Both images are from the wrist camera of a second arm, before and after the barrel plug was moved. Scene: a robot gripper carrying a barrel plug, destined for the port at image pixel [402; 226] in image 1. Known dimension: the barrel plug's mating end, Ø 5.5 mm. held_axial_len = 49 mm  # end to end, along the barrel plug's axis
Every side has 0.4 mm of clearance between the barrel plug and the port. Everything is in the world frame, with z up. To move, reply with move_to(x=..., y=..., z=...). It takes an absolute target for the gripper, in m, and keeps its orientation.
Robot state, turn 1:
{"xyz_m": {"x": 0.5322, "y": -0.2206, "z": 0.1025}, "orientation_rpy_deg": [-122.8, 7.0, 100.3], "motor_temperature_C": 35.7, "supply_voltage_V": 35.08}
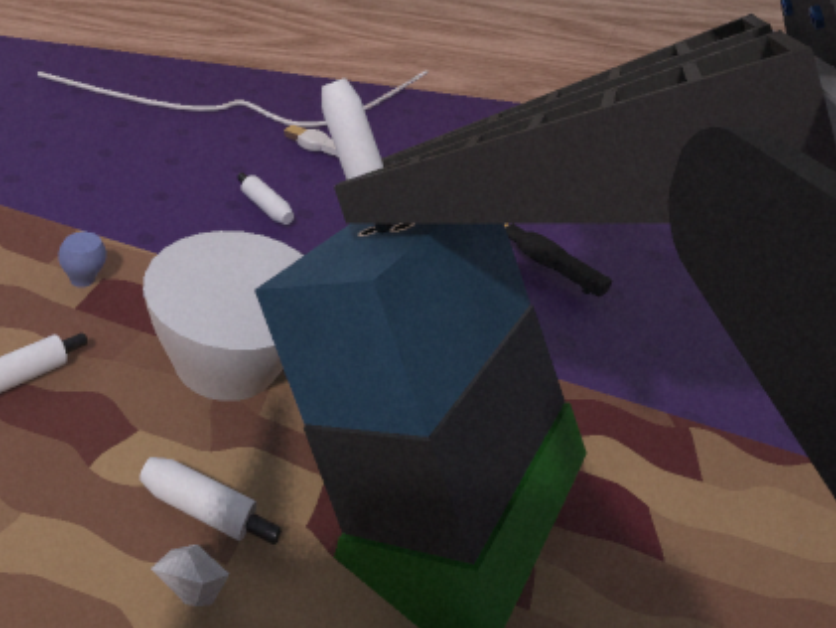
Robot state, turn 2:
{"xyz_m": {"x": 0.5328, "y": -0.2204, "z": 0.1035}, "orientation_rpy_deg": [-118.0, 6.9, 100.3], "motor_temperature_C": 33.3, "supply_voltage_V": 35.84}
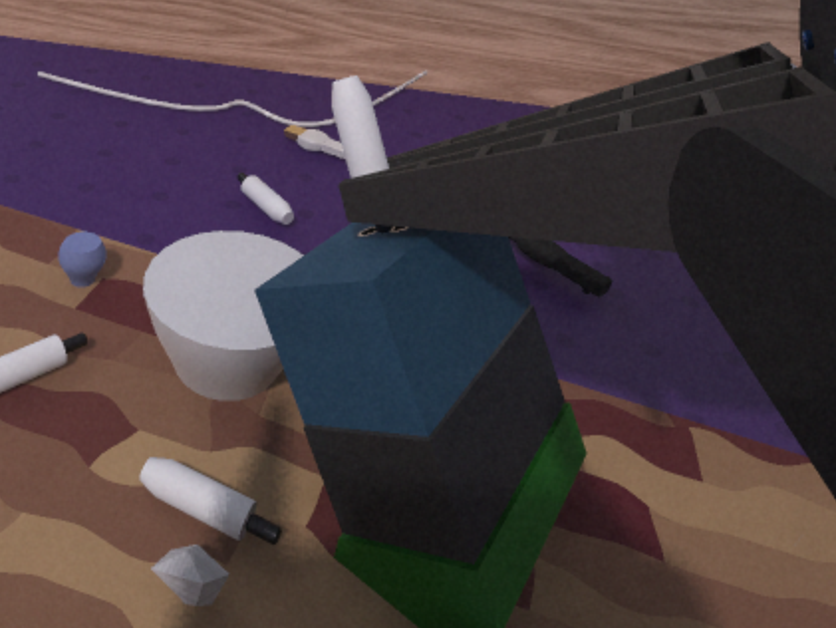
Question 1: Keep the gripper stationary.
move_to(x=0.5328, y=-0.2204, z=0.1035)
